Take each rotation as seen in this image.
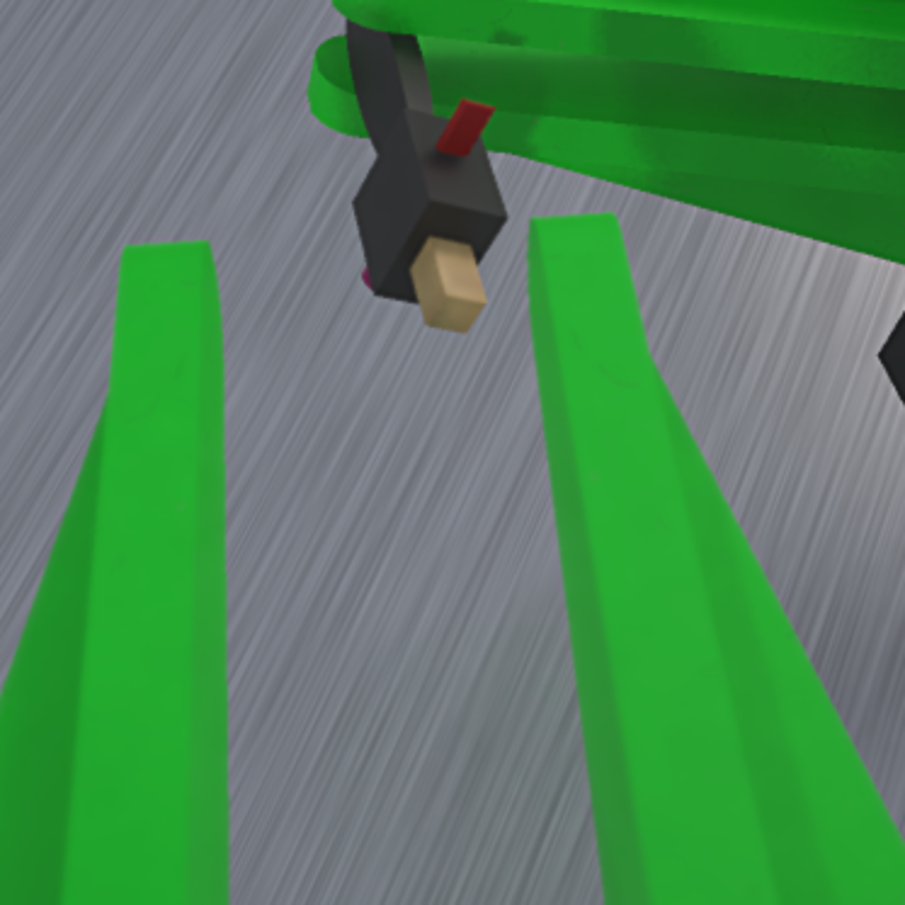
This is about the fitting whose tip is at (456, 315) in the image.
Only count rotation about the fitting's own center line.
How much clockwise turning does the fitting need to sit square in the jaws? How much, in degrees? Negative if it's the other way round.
-13
